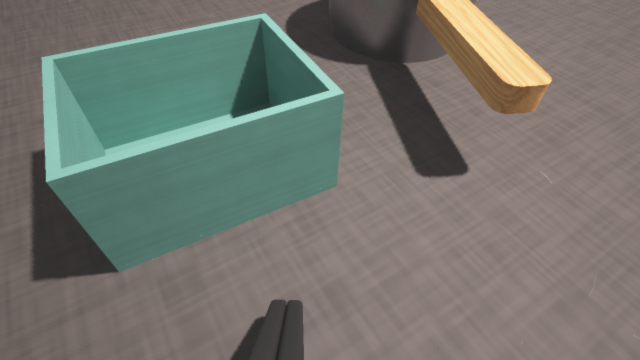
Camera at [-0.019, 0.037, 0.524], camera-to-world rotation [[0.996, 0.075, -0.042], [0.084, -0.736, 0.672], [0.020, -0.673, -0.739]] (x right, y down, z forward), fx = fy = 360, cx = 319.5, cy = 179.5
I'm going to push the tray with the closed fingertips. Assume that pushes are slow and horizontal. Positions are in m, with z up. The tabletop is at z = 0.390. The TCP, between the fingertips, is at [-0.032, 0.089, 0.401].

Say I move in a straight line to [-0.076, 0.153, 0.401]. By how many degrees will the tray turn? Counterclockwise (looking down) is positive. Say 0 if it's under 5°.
0

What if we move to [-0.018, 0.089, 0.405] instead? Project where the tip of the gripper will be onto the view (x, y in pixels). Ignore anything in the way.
[329, 304]
